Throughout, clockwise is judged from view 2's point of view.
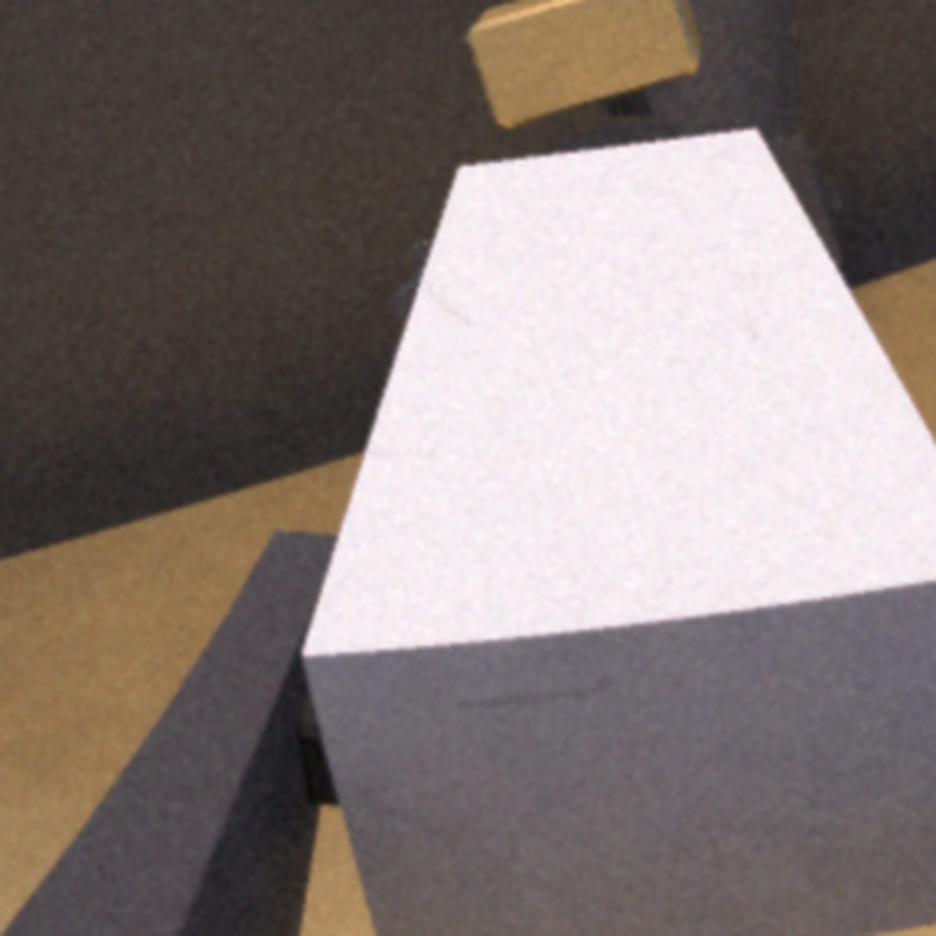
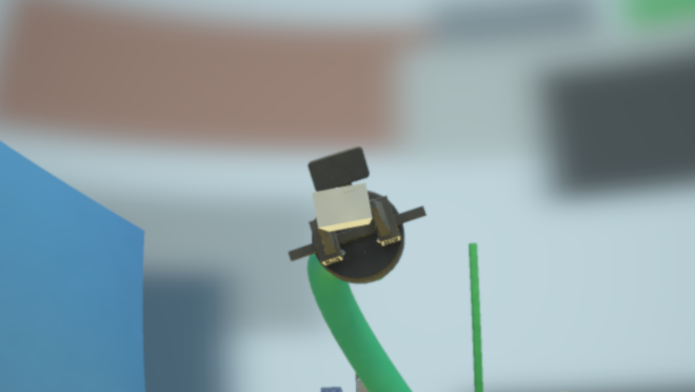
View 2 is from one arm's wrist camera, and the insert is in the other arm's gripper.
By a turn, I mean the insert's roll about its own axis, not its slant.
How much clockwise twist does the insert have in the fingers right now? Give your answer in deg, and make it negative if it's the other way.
8
